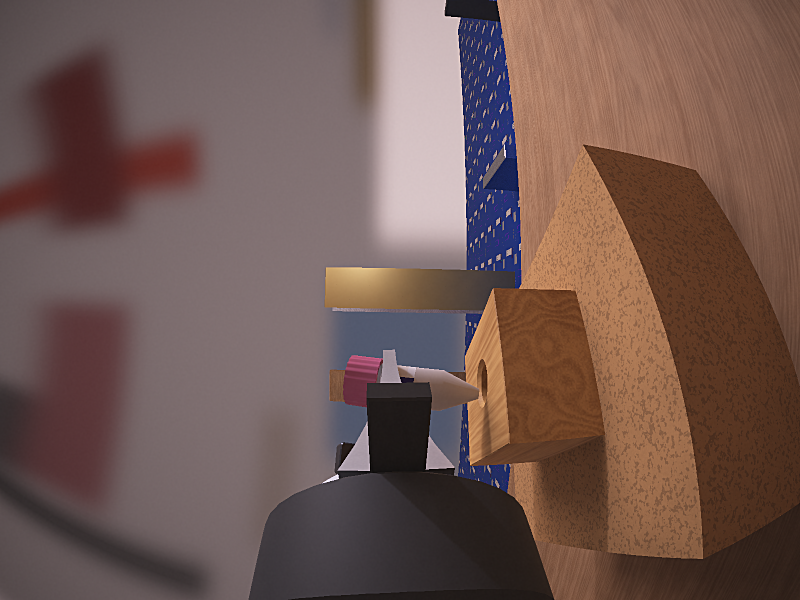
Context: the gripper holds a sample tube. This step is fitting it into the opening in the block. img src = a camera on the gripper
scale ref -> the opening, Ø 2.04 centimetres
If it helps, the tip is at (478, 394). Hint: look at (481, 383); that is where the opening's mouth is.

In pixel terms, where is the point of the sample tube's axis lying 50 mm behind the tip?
(374, 383)
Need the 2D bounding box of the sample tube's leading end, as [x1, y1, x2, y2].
[477, 388, 479, 399]
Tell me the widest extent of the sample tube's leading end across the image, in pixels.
10 px
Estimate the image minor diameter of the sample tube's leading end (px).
1 px
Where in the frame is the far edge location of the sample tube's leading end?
(478, 394)
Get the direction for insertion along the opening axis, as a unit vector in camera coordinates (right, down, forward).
[1.00, 0.02, 0.00]
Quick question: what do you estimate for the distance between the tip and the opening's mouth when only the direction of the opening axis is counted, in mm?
3.6 mm
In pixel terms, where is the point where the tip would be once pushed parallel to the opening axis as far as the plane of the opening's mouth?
(486, 393)
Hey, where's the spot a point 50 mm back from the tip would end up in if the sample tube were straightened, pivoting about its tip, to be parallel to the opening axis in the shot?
(371, 393)
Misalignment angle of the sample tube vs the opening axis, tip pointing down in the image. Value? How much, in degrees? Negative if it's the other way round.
6
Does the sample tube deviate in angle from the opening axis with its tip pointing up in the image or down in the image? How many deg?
down, 6 degrees
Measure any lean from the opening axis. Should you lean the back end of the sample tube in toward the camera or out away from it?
toward
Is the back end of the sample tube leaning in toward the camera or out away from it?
away
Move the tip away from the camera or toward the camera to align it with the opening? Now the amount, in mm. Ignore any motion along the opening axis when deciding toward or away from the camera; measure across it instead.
Can't tell exactly from this view: somewhere between 3.0 mm away and 13.0 mm away. I'd look again from closer, or from another side.
